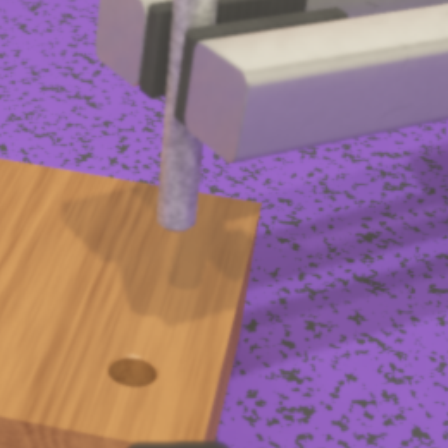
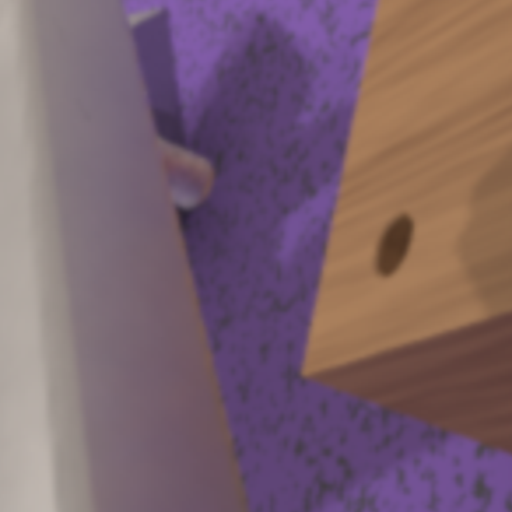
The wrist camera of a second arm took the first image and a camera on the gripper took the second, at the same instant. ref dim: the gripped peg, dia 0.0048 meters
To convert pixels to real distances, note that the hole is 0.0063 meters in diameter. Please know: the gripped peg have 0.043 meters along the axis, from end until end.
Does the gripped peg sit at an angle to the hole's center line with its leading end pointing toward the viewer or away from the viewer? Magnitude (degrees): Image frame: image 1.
2° toward
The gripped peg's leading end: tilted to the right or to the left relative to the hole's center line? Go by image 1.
right
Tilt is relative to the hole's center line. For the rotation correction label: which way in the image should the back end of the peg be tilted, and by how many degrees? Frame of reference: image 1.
Right, 2°
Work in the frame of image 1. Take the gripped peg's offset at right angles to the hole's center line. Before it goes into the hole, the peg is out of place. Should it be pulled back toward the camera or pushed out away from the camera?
Pulled back
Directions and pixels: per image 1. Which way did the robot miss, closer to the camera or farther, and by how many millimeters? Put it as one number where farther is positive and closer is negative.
+2.4 mm
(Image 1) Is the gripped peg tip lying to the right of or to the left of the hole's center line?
right
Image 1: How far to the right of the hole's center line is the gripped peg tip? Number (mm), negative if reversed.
3.2
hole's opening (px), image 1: (133, 370)
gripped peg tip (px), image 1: (175, 225)
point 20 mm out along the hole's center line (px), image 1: (147, 238)
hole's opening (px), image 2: (393, 244)
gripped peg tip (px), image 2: (204, 187)
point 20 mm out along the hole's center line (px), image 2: (206, 170)
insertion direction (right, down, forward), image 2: [0.91, 0.36, 0.19]
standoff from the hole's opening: 20.8 mm
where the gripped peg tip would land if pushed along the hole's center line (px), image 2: (403, 266)
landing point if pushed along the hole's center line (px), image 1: (158, 362)
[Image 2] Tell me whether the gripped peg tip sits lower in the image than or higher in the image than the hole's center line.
lower
